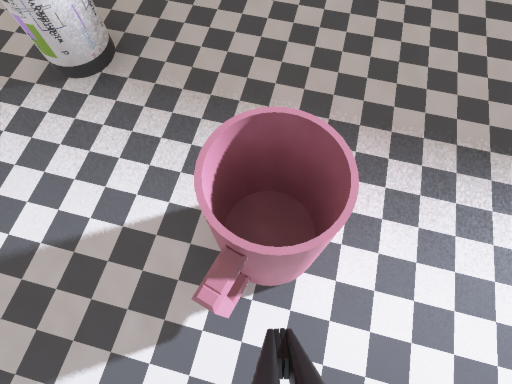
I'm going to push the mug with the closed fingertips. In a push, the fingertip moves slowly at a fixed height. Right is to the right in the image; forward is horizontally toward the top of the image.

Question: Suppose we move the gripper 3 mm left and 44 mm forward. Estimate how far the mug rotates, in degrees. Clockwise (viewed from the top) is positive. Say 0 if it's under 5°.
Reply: 0
